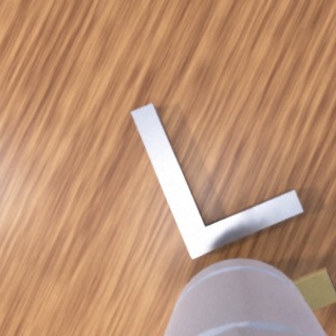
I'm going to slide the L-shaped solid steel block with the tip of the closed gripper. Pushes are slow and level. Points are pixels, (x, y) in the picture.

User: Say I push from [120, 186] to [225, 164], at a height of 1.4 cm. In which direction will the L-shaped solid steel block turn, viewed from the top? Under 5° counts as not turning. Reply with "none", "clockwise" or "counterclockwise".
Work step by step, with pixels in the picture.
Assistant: In the picture, it goes mostly right.
The center of mass is at [203, 194].
The push's line passes above the center of mass.
Pushing right, above the center of mass, turns it clockwise.
Answer: clockwise
